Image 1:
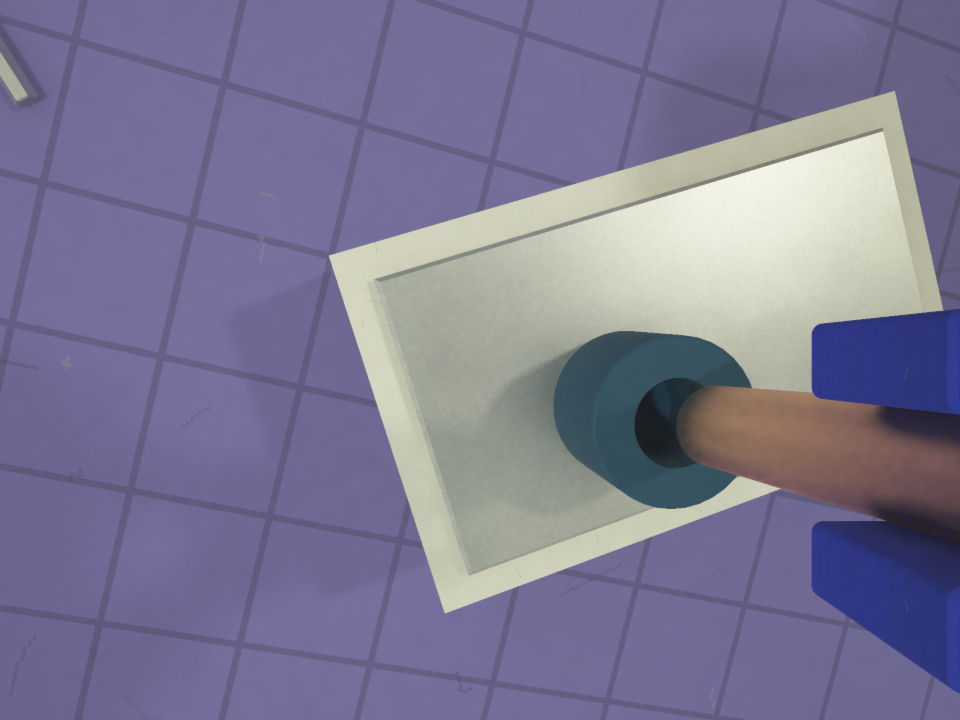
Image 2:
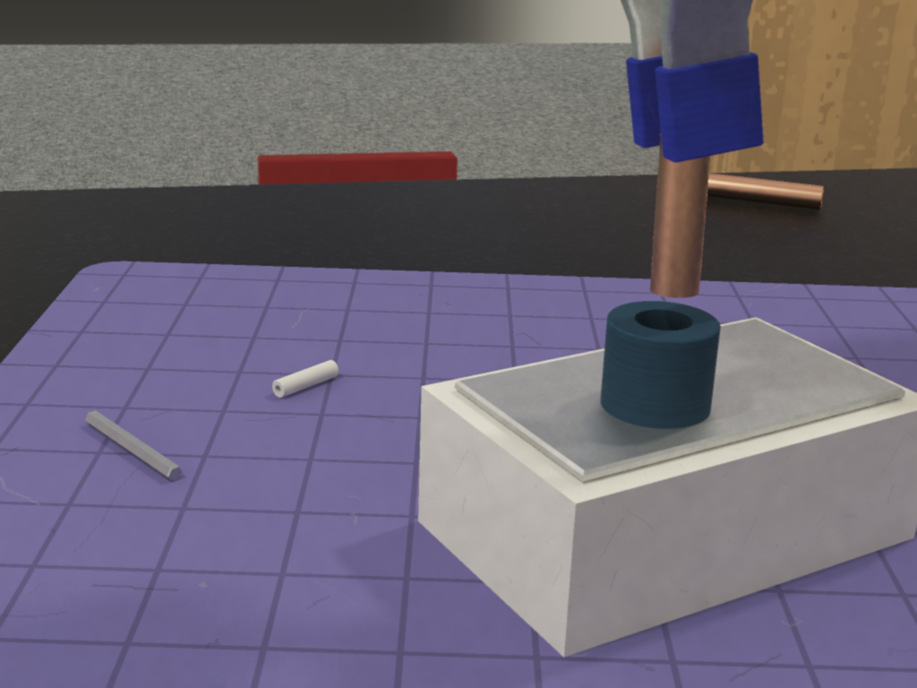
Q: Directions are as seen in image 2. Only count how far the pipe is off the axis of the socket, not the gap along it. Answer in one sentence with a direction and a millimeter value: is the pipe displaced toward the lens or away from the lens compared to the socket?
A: It is displaced 1.6 mm away from the lens.
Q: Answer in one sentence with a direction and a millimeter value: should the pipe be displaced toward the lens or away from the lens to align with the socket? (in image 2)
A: It should be displaced 1.6 mm toward the lens.
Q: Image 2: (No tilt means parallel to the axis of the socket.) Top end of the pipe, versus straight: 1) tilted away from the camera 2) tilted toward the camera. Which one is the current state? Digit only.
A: 1
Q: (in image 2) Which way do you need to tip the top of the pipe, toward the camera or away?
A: toward
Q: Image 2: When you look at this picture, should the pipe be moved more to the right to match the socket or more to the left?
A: left
